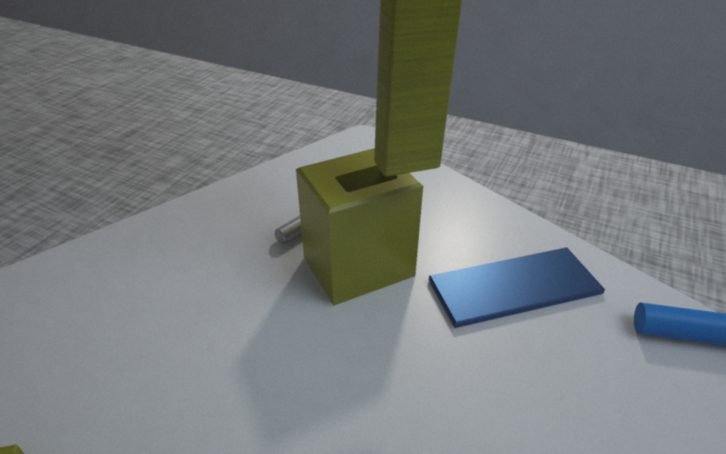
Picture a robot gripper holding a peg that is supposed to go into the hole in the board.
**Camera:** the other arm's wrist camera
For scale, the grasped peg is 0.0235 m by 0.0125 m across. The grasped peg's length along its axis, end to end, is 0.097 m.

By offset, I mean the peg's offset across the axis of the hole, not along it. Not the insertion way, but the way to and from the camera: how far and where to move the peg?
12 mm farther from the camera

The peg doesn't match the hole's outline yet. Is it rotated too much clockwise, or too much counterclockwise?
It's rotated too much clockwise.

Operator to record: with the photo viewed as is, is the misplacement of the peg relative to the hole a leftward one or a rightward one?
Rightward

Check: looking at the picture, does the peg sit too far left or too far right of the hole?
Too far right
